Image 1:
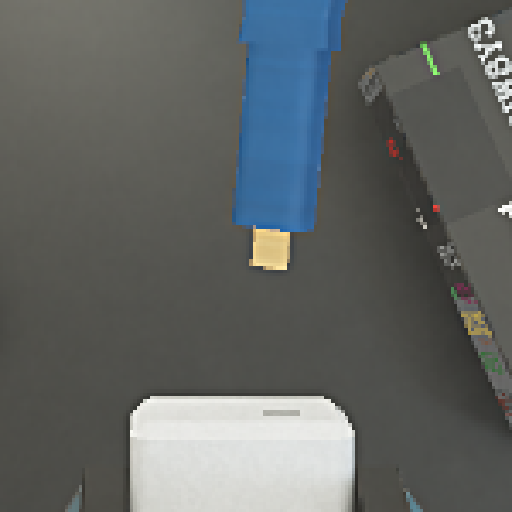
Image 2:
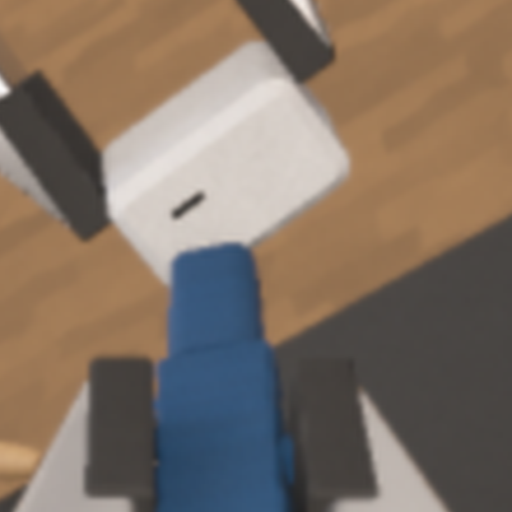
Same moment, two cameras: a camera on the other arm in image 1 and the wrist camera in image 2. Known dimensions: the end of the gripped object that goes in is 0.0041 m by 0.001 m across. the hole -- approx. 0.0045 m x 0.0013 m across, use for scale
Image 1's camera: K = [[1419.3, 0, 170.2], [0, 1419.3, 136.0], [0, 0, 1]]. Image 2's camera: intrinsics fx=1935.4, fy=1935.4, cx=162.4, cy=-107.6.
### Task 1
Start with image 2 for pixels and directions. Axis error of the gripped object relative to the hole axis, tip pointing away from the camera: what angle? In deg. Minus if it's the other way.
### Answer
0
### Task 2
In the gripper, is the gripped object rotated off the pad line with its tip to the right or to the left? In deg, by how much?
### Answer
1 degree right
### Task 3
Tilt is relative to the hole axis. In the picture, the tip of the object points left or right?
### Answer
right
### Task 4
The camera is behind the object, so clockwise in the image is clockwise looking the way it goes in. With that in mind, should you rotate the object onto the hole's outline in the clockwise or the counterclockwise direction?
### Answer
Rotate it in the counterclockwise direction.
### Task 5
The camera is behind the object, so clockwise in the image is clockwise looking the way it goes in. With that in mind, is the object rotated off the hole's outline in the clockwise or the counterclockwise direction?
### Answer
It's rotated off in the clockwise direction.
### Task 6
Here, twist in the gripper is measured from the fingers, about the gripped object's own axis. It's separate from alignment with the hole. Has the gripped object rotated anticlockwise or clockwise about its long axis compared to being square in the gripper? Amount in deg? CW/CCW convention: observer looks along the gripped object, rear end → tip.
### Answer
Can't tell exactly from this view: probably between 3 degrees anticlockwise and 36 degrees anticlockwise. I'd look again from closer, or from another side.
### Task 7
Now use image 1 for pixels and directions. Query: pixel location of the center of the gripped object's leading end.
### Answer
(269, 267)
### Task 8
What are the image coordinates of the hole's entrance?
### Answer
(281, 413)
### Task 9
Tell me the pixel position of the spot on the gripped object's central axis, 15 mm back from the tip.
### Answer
(281, 140)
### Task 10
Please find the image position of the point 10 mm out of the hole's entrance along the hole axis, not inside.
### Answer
(282, 329)
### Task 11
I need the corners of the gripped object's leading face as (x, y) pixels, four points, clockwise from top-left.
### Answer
(251, 265), (254, 264), (286, 269), (284, 270)
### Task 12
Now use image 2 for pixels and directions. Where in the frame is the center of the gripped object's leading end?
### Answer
(214, 258)
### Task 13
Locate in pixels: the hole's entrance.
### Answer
(188, 205)
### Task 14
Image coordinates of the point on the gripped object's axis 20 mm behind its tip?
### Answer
(217, 350)
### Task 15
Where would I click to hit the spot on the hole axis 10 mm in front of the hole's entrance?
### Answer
(196, 240)
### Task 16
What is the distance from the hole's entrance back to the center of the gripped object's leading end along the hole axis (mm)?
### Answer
17
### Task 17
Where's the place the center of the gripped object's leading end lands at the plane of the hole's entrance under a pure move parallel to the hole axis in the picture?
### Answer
(197, 195)
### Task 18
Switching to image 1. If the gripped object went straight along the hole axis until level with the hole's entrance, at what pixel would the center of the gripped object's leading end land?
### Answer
(268, 413)
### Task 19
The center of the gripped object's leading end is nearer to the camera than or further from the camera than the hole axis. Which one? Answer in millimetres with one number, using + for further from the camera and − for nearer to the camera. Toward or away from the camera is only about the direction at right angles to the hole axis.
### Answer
0
